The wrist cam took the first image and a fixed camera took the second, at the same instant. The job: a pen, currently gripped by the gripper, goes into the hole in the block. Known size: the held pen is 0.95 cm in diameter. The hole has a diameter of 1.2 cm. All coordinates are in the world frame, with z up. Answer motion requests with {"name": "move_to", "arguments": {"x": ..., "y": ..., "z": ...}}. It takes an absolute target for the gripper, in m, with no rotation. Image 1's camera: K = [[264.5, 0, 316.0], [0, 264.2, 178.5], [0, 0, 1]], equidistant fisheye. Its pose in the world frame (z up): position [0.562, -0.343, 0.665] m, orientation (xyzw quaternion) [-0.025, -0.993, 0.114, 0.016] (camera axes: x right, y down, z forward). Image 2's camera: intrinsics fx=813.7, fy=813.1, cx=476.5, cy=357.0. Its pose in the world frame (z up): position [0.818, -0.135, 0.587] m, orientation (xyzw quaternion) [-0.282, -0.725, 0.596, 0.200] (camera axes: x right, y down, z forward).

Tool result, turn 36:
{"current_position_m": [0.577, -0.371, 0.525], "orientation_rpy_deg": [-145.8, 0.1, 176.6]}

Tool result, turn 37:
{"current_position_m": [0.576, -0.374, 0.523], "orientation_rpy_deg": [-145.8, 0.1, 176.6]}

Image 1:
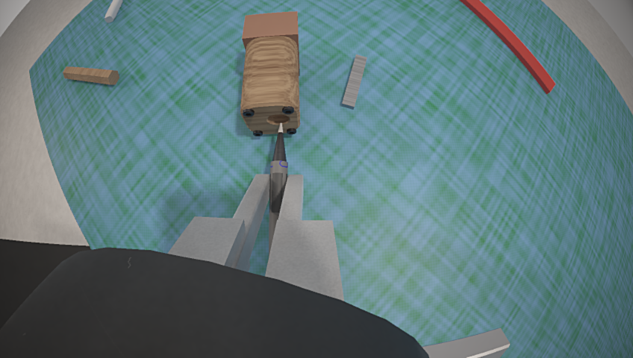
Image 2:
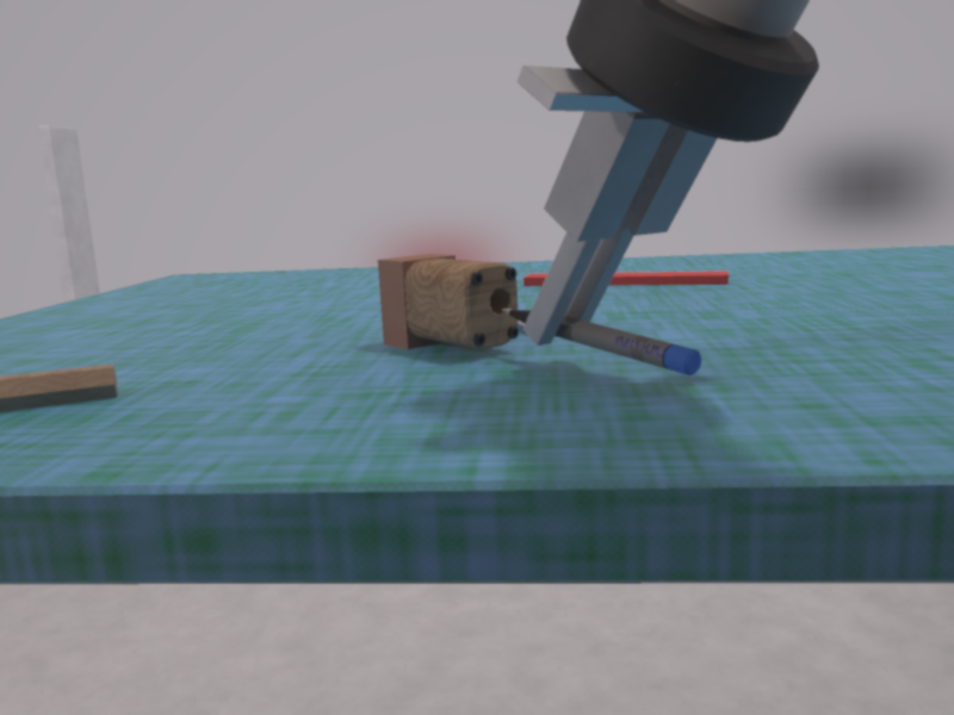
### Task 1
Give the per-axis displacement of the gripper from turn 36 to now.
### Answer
[-0.001, -0.003, -0.002]
